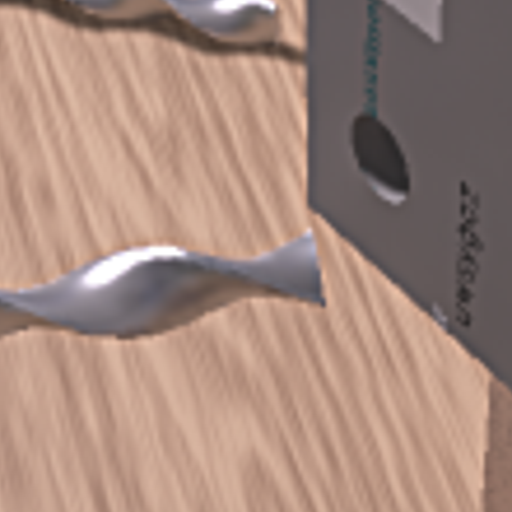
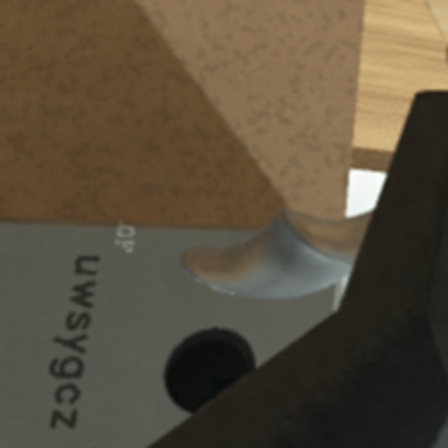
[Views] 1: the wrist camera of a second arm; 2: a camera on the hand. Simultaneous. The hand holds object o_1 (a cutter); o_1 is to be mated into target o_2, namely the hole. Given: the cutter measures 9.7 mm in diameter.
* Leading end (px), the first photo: (318, 268)
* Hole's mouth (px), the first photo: (379, 158)
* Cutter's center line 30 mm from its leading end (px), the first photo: (42, 306)
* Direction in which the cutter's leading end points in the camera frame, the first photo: [0.99, -0.14, 0.06]
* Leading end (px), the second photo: (218, 268)
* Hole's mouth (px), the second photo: (210, 370)
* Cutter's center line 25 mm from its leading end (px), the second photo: (338, 240)
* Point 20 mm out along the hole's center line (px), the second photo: (211, 363)
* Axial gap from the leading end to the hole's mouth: 0.9 cm
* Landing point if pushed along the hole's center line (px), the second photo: (217, 275)
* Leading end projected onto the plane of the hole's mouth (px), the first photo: (381, 236)

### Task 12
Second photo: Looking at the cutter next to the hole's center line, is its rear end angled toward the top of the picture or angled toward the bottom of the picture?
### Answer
Up

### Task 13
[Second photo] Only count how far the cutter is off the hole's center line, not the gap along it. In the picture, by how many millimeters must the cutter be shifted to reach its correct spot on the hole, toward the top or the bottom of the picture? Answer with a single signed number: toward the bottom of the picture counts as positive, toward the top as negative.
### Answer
+11 mm

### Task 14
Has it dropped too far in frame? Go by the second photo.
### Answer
No
